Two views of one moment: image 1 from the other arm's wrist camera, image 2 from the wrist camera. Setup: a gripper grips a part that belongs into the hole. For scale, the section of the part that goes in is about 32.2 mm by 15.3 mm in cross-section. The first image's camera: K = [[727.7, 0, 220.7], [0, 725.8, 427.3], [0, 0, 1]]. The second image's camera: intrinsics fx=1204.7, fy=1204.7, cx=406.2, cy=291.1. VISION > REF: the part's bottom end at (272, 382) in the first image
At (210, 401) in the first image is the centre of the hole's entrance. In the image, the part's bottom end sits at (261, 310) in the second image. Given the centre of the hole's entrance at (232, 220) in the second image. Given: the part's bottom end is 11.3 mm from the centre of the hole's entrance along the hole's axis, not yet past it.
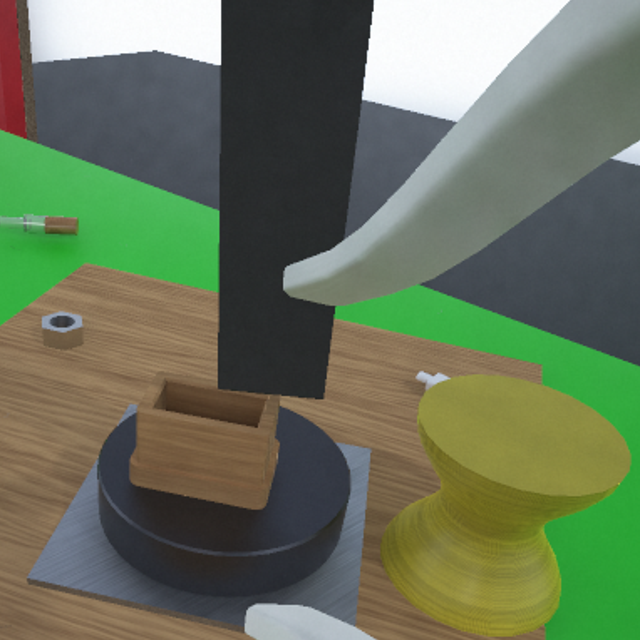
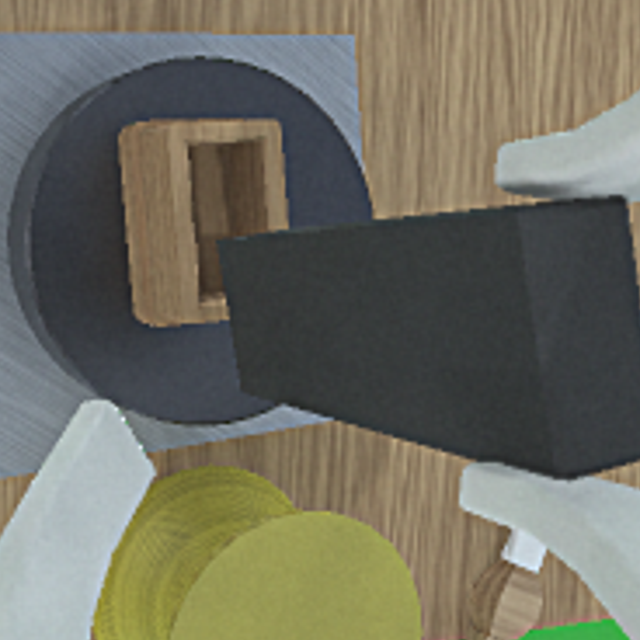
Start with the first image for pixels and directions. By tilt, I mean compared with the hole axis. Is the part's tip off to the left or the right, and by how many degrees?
The right, 3°
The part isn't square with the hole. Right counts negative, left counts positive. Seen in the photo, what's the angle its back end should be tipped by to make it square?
-3°
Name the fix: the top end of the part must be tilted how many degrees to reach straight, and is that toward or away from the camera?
4 degrees away from the camera
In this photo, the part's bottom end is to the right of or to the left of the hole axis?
Right
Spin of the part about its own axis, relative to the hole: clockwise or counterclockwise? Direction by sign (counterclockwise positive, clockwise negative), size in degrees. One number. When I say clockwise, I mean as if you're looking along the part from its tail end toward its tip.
+4
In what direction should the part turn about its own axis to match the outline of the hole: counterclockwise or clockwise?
Clockwise
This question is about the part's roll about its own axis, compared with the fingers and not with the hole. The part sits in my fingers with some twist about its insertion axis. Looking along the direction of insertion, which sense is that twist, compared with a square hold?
Counterclockwise
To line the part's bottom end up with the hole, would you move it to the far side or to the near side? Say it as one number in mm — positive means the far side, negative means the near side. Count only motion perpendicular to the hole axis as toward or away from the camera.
+2.3
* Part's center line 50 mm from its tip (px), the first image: (282, 231)
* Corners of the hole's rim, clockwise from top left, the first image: (167, 379), (266, 397), (257, 426), (152, 406)
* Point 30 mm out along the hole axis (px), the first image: (217, 318)
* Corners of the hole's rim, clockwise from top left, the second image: (188, 143), (263, 140), (275, 294), (201, 302)
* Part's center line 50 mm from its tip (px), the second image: (352, 317)
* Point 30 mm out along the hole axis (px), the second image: (290, 220)
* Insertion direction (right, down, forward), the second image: [-0.50, -0.05, 0.87]
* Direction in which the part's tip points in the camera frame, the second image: [-0.42, -0.01, 0.91]
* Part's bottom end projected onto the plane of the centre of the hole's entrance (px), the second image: (241, 307)
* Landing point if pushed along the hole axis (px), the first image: (268, 411)
